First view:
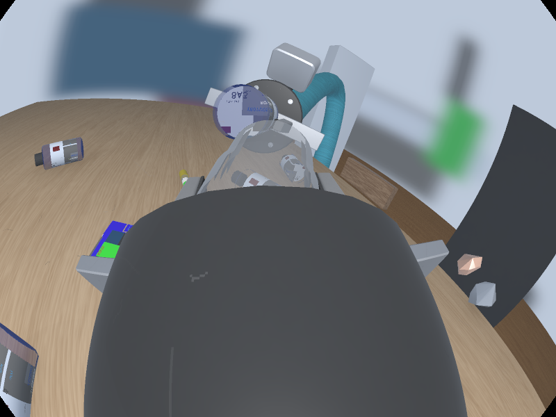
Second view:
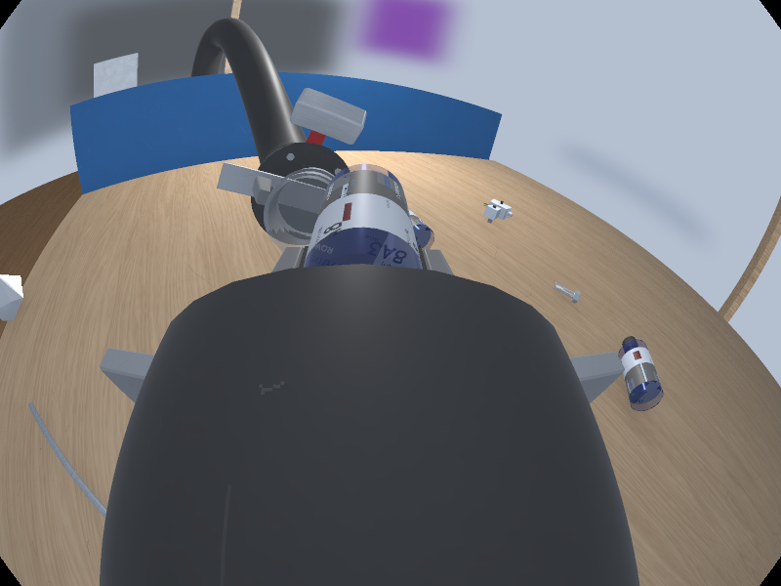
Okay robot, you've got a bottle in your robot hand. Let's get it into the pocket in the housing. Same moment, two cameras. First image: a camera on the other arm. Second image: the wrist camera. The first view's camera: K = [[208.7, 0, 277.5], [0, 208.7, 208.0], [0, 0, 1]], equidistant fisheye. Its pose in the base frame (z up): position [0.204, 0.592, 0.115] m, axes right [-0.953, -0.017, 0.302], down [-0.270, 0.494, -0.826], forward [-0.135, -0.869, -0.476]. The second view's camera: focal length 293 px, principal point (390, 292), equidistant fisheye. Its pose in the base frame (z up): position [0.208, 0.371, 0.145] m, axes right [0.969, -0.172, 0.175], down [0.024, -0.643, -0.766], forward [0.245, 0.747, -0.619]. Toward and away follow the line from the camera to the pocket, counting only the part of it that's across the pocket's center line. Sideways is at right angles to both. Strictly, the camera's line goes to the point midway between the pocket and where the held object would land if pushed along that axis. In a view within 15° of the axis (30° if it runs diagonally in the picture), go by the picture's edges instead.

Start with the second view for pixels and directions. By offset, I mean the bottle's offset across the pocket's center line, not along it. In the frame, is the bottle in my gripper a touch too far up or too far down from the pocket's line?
up
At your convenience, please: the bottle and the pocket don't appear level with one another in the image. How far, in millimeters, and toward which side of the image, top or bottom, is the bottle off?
Toward the top, 8.5 mm
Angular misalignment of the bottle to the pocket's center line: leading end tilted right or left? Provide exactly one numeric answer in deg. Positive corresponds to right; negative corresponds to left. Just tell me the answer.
8
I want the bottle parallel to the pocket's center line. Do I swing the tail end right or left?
Right
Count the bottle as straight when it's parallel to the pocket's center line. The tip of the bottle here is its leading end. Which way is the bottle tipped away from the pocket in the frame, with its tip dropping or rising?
rising
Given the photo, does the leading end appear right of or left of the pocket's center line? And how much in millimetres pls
25.0 mm right
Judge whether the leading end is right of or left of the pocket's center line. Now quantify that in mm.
25.0 mm right
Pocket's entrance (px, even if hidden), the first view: (270, 158)
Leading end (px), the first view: (238, 111)
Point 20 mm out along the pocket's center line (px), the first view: (275, 141)
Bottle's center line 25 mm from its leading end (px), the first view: (249, 112)
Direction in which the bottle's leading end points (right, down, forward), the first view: [-0.10, 0.41, -0.91]
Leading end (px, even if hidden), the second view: (364, 199)
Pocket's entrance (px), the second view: (305, 216)
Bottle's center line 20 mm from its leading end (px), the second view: (363, 224)
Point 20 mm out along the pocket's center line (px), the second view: (302, 225)
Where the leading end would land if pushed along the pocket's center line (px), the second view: (359, 194)
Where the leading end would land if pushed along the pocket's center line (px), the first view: (227, 124)
